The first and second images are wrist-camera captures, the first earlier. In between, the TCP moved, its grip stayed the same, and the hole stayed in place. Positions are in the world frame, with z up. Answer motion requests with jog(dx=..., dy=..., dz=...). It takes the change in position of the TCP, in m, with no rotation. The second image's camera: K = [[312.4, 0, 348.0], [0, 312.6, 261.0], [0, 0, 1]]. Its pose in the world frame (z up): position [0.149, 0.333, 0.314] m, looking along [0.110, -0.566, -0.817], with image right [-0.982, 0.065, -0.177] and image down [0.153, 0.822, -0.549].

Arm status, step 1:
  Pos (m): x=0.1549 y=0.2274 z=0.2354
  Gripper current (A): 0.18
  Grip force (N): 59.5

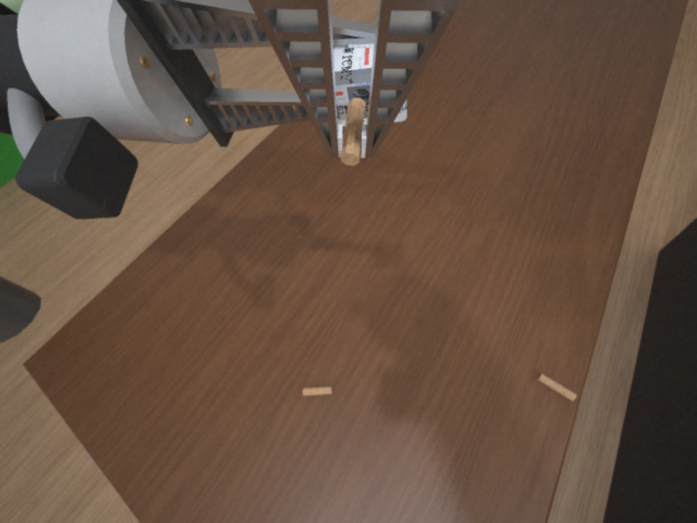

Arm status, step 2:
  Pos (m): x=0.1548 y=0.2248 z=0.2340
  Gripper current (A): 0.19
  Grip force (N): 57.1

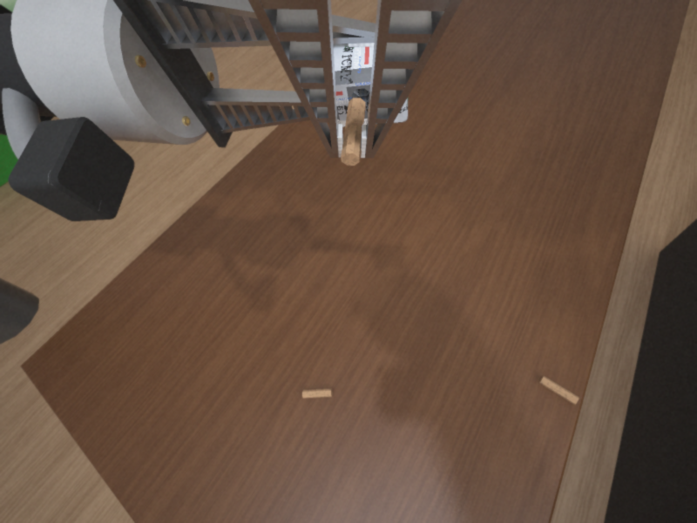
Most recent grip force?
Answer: 57.1 N
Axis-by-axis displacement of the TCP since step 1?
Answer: x=-0.0001 y=-0.0026 z=-0.0014
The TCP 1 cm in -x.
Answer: jog(dx=-0.0100, dy=0.0000, dz=0.0000)
